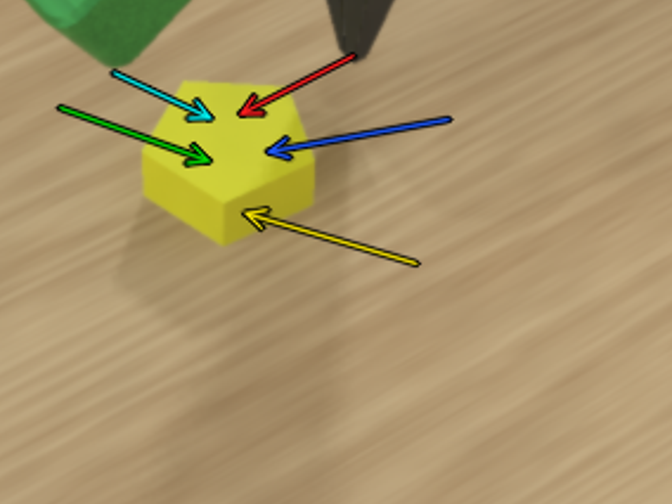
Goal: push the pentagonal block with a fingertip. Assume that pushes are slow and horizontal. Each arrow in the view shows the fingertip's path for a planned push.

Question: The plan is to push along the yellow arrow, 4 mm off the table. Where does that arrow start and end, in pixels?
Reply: From (416, 263) to (246, 213)

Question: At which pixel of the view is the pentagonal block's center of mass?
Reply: (230, 158)

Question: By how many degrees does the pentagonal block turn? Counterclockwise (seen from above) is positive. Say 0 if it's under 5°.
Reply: -13
